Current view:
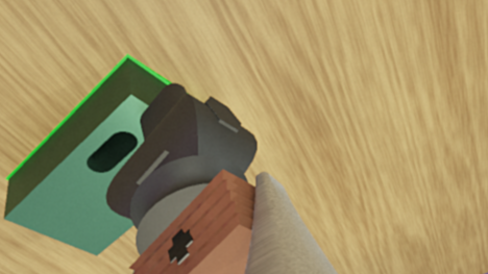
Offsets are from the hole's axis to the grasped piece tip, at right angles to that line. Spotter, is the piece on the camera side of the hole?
Yes
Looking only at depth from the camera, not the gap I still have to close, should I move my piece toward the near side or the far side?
Toward the far side.
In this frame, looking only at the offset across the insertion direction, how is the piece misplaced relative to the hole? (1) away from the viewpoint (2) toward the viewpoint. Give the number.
2
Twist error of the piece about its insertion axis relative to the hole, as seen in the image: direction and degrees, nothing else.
counterclockwise 3°
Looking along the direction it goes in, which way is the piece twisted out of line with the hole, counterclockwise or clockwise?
It's twisted 3° counterclockwise out of line.
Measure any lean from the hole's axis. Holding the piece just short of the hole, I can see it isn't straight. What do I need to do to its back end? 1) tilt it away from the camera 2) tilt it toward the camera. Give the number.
1
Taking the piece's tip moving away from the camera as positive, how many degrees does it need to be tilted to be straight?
-5°
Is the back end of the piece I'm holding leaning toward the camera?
Yes.
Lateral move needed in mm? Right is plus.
-16.2 mm
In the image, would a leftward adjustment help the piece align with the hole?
Yes
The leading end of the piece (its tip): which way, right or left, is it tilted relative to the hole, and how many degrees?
Left, 5°
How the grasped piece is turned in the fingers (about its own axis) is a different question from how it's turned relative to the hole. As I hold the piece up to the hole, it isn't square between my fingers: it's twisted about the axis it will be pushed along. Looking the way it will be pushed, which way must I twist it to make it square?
Clockwise
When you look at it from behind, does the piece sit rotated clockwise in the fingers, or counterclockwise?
counterclockwise
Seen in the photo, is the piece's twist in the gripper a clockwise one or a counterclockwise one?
It's a counterclockwise twist.
